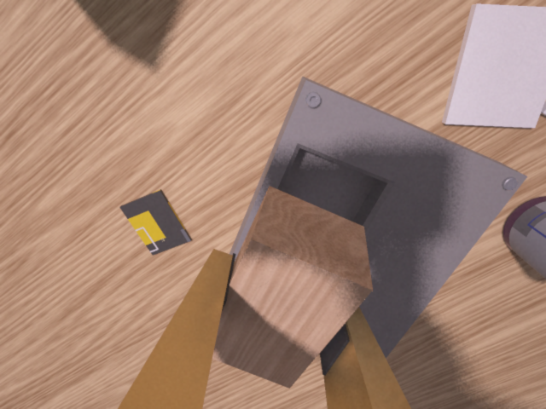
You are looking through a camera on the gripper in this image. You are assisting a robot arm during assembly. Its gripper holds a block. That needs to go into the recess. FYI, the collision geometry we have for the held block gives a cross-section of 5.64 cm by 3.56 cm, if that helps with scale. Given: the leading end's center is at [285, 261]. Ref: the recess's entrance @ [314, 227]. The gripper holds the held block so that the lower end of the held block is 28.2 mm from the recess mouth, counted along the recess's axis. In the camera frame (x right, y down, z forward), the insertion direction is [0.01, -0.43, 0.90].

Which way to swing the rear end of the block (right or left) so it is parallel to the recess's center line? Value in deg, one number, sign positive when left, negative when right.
-9
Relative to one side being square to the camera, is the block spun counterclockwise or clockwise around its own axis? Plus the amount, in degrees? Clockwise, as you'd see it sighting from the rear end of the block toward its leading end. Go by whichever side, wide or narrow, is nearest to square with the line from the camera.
clockwise, 15°
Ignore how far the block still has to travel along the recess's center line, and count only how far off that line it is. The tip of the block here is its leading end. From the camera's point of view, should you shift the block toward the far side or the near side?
The far side
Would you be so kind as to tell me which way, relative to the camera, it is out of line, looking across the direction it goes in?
Toward the camera
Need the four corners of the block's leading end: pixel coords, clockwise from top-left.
[269, 185], [364, 226], [297, 320], [221, 290]
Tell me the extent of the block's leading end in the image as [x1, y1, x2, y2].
[221, 185, 364, 320]
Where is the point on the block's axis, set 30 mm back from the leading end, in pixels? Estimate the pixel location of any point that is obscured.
[273, 325]
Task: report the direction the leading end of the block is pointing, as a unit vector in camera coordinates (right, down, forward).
[0.15, -0.51, 0.84]
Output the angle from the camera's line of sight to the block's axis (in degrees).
41°
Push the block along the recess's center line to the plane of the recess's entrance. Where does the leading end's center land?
[283, 226]
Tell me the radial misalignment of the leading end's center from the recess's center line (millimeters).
14.1 mm
